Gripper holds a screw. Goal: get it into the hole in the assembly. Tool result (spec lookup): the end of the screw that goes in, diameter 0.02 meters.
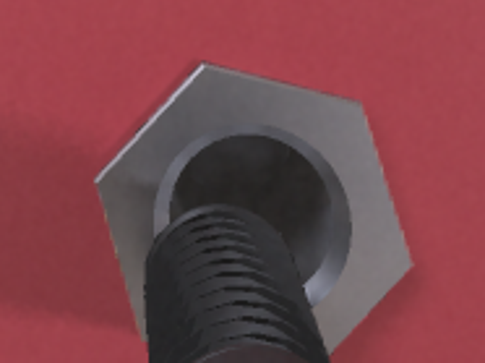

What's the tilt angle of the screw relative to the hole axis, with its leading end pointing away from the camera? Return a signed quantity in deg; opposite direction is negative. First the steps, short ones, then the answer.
If it were straight, the screw would be seen about 24° from end-on
It's seen about 25° from end-on
Its back end leans 25 - 24 = 1° farther from the camera, so its leading end points closer to the camera
Final answer: -1
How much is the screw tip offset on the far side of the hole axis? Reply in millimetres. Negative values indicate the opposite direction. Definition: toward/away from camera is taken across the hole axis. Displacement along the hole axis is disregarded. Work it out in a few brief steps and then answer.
Leading end at (220, 278), hole at (252, 224)
Gap along the axis ≈ 1.4 mm
Pushed straight in, it lands at (219, 273)
Its miss has a component of 43.9 px farther from the camera
Scale that way ≈ 8.0 px/mm
Offset = 43.9 / 8.0 = 5.5 mm
Final answer: 5.5
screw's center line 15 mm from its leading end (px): (232, 341)
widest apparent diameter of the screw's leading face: 145 px
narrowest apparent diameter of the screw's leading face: 139 px
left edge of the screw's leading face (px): (151, 289)
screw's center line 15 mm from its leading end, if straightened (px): (228, 338)
